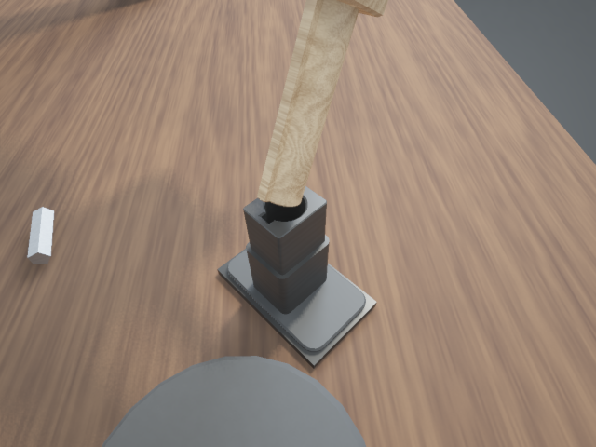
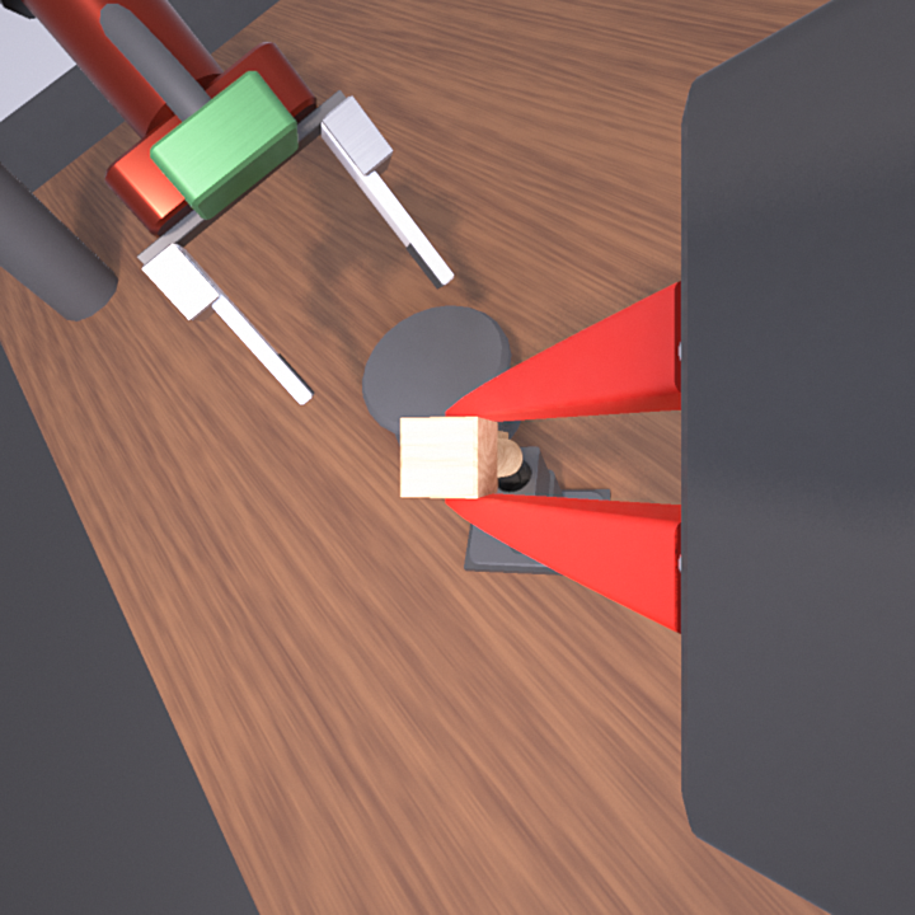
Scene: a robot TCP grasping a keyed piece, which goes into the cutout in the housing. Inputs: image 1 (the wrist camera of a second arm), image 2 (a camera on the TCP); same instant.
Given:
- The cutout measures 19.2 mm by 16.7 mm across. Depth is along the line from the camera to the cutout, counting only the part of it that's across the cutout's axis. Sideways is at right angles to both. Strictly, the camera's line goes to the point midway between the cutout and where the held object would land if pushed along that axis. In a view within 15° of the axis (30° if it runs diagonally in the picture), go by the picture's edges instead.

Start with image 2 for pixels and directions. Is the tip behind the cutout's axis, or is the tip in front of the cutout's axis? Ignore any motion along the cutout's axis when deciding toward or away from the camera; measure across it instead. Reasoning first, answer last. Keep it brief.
Image 2: tip at (504, 457), cutout at (511, 473)
Image 1: tip at (280, 197), cutout at (285, 204)
Let g be the gap along the axis, d the offset away from image 2's camera, and s the offset to the right in image 2
s ≈ 0.3 mm
In image 2 it looks 7.7 mm out along the axis: 0.52 g + 0.86 d = 7.7
In image 1 it looks 2.7 mm out along the axis: 0.69 g - 0.69 d + 0.24 s = 2.7
Solving: g = 8.0 mm, d = 4.1 mm
Final answer: behind
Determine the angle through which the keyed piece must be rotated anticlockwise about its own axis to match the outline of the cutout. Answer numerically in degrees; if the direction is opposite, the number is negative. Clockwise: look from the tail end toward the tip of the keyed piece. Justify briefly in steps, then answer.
Across its tip, its midline runs from (504, 477) to (504, 437)
Matched to the cutout, that would run from (504, 477) to (504, 437)
So it's rolled about 0°
Final answer: 0
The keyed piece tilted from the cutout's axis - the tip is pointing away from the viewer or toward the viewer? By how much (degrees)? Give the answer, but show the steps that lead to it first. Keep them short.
Tip at (504, 457)
50 mm back along its center line: (476, 457)
If it were straight, that would be at (469, 390)
The difference has a component of 51.9 px toward the viewer
At about 2.27 px/mm, that's 51.9 / 2.27 = 22.9 mm
Its tail end leans asin(22.9 / 50) = 27° that way, so its tip points away from the viewer
Final answer: 27 deg away
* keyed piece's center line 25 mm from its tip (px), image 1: (298, 133)
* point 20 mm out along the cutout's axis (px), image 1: (282, 166)
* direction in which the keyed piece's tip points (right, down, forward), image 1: [-0.27, 0.87, 0.41]
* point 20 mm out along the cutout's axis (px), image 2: (499, 451)
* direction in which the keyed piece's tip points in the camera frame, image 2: [0.27, 0.00, 0.96]
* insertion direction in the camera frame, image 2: [0.31, 0.48, 0.82]
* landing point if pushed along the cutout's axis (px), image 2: (508, 466)
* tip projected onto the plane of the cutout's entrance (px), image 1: (281, 211)
